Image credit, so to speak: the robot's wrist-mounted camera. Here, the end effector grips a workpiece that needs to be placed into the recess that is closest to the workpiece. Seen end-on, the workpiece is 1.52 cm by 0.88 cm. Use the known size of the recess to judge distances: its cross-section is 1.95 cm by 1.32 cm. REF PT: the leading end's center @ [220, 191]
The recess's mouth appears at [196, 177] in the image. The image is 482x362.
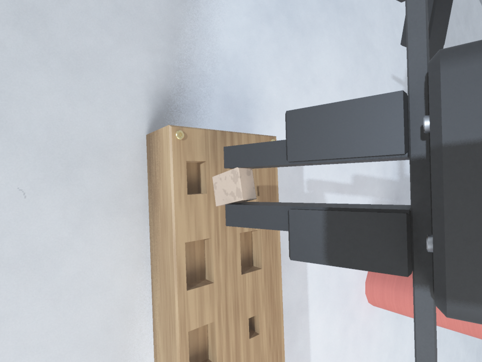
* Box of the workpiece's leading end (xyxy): [212, 177, 228, 205]
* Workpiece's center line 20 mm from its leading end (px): [244, 184]
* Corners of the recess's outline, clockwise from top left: [186, 160], [205, 161], [207, 193], [187, 194]
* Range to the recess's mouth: 17.0 cm
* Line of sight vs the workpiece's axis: 34.5 deg
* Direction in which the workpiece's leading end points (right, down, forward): [-0.61, 0.19, 0.77]
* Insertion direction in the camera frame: [-0.63, 0.03, 0.78]
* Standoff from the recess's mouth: 25.1 mm
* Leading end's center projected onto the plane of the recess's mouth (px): [196, 191]
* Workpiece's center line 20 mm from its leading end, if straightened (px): [245, 191]
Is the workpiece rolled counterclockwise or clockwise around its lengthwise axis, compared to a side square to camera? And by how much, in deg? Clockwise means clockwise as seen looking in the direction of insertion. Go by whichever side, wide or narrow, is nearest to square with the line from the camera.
Clockwise, 11.3 deg
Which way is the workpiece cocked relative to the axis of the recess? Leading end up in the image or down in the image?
Down
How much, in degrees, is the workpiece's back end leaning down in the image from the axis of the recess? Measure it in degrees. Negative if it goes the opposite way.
-9.3
